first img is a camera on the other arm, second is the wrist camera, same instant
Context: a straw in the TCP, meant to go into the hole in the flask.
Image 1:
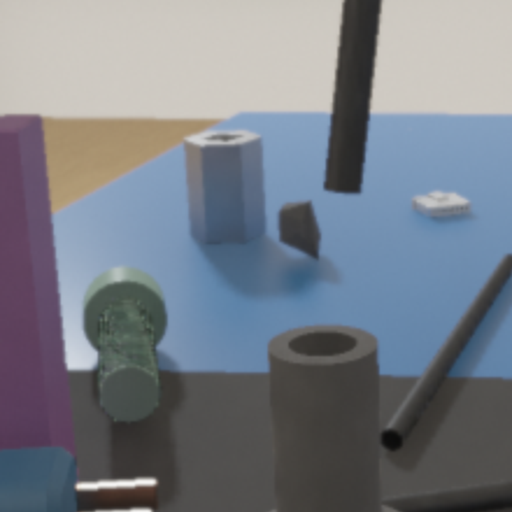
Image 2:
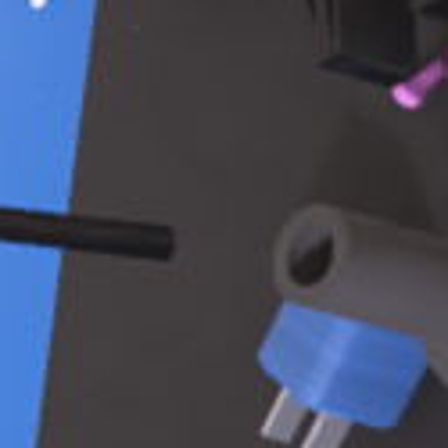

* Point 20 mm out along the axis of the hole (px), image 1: [318, 220]
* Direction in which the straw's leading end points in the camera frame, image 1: [-0.10, 0.98, 0.17]
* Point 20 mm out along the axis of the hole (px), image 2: [202, 225]
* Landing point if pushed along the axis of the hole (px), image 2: [293, 278]
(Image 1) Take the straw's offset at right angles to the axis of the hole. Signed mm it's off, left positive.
-3.9 mm
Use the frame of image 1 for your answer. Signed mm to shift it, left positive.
3.9 mm
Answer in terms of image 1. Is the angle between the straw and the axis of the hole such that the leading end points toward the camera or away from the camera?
Toward
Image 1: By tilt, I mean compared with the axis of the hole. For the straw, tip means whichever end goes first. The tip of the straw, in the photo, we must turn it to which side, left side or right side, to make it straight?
right
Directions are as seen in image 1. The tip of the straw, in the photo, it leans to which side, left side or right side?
left
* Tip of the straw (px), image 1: [342, 191]
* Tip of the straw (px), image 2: [166, 243]
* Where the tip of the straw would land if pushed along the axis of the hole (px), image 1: [347, 335]
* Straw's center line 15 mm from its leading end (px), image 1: [352, 93]
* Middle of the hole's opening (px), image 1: [322, 343]
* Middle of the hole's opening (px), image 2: [309, 254]
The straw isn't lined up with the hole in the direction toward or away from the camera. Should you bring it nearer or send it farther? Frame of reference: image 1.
Nearer
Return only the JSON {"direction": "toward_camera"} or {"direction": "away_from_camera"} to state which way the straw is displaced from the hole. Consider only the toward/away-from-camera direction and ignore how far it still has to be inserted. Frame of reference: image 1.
{"direction": "away_from_camera"}
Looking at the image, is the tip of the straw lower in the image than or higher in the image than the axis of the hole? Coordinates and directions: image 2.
Lower
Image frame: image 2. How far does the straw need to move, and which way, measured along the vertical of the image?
4.5 mm toward the top
